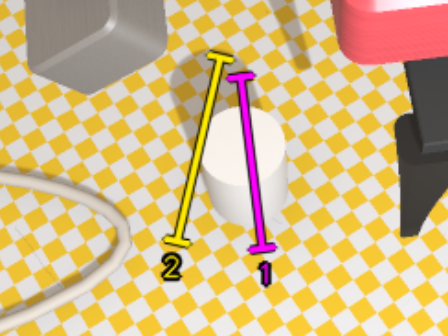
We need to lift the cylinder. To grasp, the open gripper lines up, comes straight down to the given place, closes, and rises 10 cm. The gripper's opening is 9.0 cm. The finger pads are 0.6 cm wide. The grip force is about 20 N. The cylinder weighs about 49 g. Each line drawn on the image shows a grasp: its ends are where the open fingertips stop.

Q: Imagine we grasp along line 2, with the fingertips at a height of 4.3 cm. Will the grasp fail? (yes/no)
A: yes
